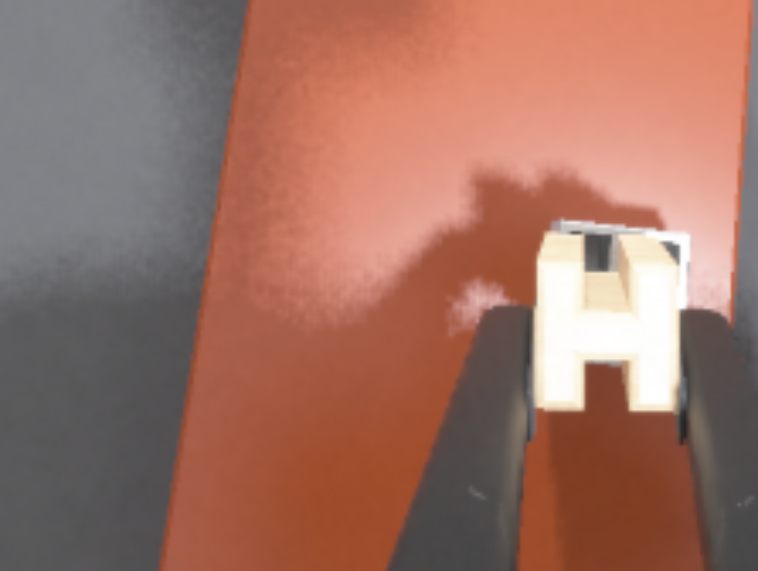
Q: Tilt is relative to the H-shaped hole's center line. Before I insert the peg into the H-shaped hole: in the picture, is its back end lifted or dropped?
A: Dropped

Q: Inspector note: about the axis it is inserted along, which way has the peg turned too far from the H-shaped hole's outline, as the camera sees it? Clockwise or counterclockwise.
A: counterclockwise

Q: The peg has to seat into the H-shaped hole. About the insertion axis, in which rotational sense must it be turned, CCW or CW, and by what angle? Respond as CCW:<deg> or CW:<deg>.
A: CW:5

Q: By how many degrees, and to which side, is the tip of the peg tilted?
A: 4° to the right

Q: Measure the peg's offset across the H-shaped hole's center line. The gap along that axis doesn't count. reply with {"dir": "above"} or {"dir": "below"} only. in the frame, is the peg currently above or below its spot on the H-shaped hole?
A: {"dir": "above"}

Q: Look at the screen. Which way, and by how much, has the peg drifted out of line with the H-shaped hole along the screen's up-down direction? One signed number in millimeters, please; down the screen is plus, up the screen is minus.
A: -0.8 mm

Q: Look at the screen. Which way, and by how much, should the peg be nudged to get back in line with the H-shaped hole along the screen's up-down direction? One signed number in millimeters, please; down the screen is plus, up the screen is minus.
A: +0.8 mm

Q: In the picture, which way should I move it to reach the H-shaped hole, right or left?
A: right
